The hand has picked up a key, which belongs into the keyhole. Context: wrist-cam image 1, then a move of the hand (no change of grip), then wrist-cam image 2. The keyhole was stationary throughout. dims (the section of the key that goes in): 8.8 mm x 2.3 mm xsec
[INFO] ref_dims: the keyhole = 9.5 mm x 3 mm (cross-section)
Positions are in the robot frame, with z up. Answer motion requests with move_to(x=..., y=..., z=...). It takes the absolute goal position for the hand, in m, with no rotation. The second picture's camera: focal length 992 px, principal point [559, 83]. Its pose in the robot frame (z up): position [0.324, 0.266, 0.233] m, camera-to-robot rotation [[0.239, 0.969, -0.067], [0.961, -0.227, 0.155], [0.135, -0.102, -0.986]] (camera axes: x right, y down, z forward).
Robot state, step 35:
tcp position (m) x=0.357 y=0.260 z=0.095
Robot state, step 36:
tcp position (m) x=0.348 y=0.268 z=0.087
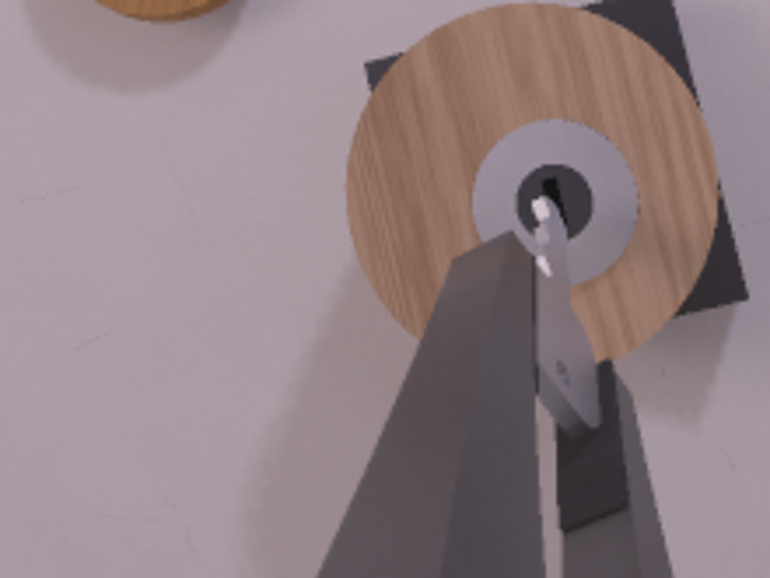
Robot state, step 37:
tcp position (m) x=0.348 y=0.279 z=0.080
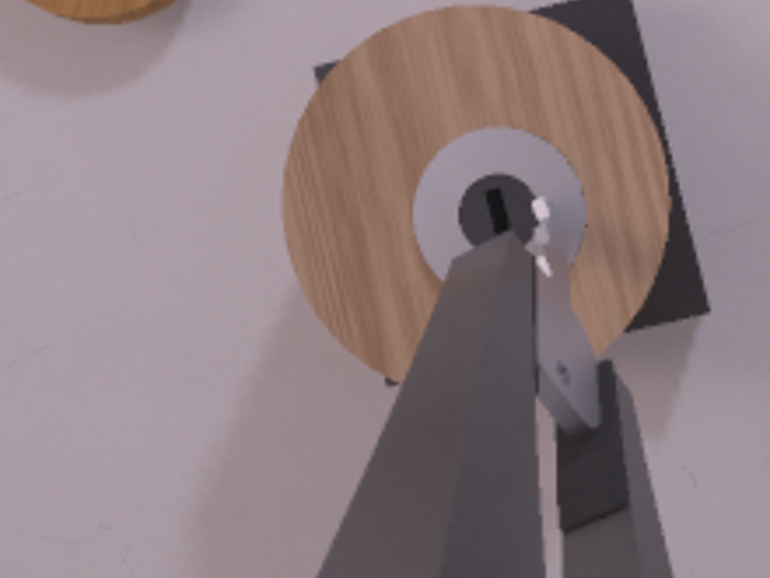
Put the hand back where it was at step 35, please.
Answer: move_to(x=0.357, y=0.260, z=0.095)
